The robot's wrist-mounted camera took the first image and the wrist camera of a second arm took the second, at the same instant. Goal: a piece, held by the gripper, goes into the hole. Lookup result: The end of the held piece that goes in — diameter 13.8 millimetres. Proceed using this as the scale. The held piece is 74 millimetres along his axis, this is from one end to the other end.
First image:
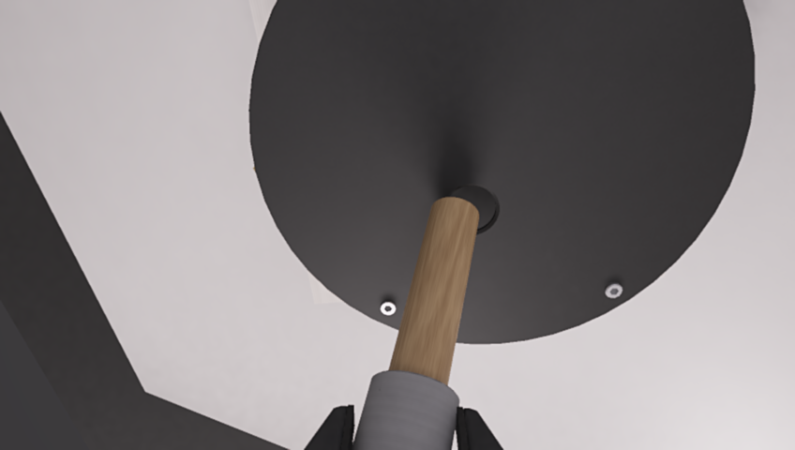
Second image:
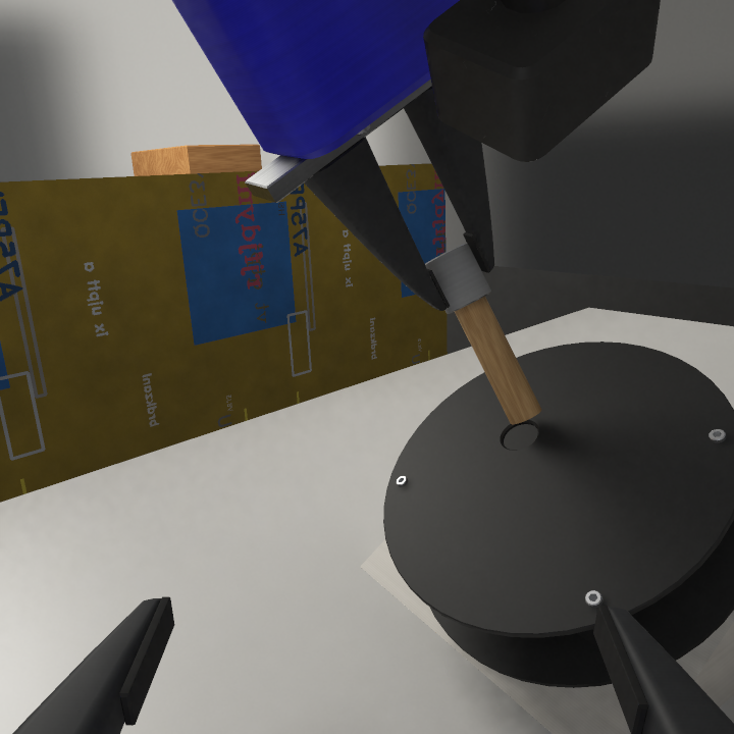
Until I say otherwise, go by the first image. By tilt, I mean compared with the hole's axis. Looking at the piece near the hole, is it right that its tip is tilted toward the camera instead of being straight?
Yes
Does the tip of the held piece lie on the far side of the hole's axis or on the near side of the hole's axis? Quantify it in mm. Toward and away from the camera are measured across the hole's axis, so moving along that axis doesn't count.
3.3 mm to the near side
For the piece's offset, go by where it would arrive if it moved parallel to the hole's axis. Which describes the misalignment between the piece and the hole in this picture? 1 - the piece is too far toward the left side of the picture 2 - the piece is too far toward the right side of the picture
1
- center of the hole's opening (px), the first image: (471, 210)
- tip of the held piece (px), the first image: (454, 213)
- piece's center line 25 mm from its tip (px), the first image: (438, 288)
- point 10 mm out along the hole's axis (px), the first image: (475, 224)
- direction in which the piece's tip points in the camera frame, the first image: [0.24, -0.76, 0.60]
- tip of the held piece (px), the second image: (526, 416)
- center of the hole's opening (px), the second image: (519, 434)
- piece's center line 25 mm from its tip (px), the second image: (498, 361)
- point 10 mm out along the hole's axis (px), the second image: (510, 418)
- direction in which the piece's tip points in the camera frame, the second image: [0.45, 0.89, 0.04]
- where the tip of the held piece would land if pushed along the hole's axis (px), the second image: (531, 427)
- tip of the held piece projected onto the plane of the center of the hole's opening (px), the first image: (452, 204)
